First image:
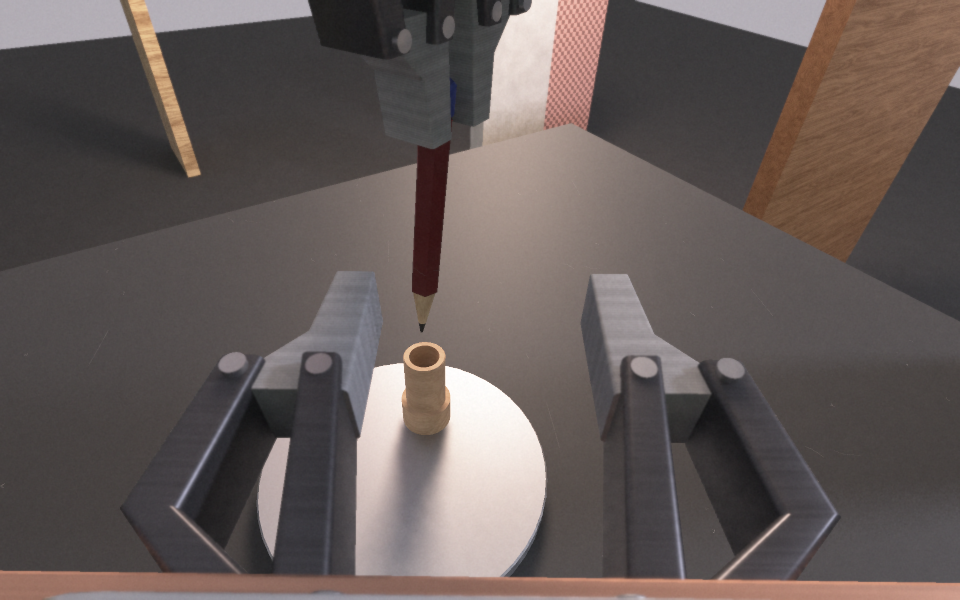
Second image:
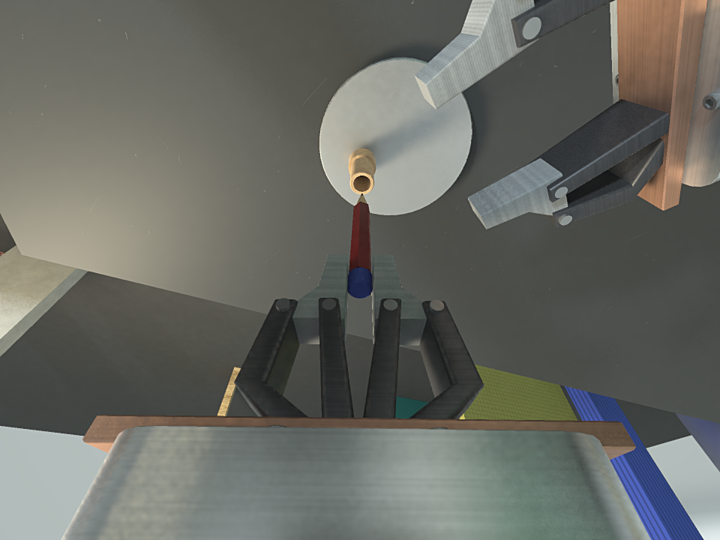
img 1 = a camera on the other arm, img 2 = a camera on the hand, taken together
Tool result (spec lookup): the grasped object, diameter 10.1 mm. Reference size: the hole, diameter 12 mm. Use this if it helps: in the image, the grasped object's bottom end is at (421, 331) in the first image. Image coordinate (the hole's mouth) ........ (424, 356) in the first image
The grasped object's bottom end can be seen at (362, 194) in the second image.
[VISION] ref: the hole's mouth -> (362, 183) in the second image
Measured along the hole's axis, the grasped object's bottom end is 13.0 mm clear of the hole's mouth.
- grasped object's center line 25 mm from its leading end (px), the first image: (424, 282)
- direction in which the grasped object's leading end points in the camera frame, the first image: [-0.12, 0.73, 0.67]
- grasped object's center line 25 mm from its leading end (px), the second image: (361, 211)
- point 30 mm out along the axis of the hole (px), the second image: (361, 206)
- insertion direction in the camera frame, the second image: [0.01, -0.68, 0.74]
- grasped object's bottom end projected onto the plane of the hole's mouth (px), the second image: (362, 184)
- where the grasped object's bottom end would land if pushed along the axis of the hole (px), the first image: (422, 355)
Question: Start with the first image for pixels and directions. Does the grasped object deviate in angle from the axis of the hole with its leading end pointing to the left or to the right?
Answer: left
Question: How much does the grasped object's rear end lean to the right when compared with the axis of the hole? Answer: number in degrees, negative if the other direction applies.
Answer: 4.3
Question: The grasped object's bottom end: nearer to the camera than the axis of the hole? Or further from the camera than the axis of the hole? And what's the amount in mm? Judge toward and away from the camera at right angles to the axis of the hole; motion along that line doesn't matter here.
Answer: 0.4 mm further
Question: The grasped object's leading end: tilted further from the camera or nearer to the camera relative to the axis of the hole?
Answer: further
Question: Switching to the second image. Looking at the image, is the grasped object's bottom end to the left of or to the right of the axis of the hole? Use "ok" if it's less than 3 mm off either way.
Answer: ok
